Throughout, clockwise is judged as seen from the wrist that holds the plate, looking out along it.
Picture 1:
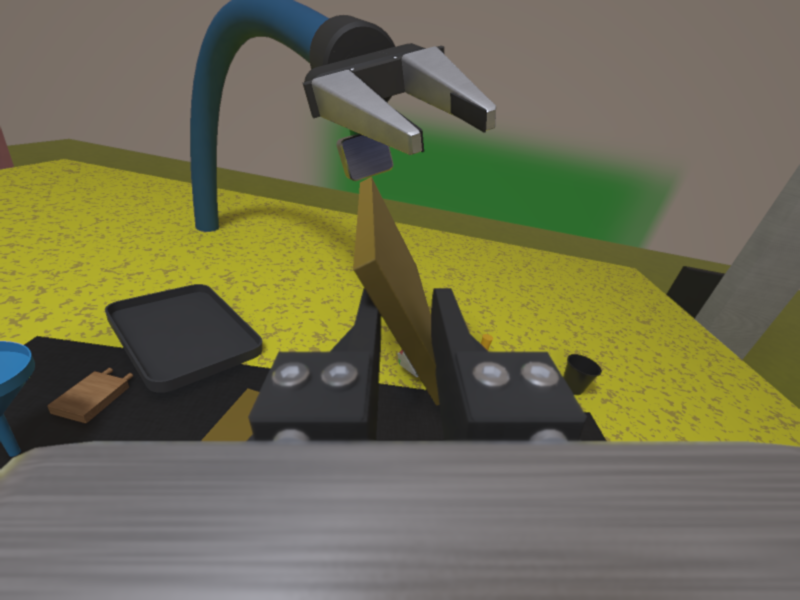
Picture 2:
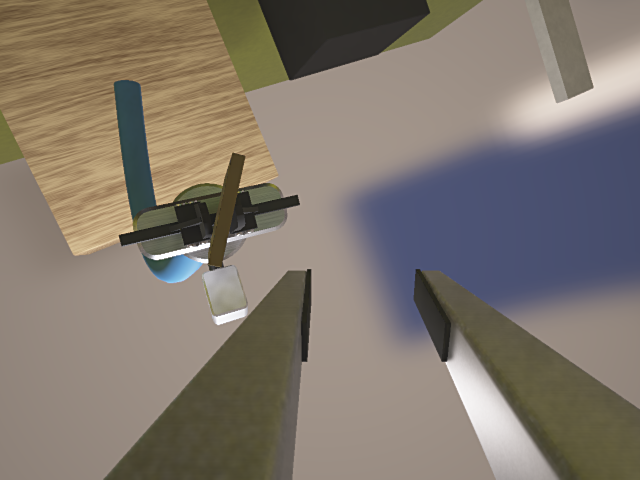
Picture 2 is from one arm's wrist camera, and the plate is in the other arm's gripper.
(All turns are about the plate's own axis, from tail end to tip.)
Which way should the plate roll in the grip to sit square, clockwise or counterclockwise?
Clockwise

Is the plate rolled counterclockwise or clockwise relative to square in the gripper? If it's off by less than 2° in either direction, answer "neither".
Counterclockwise
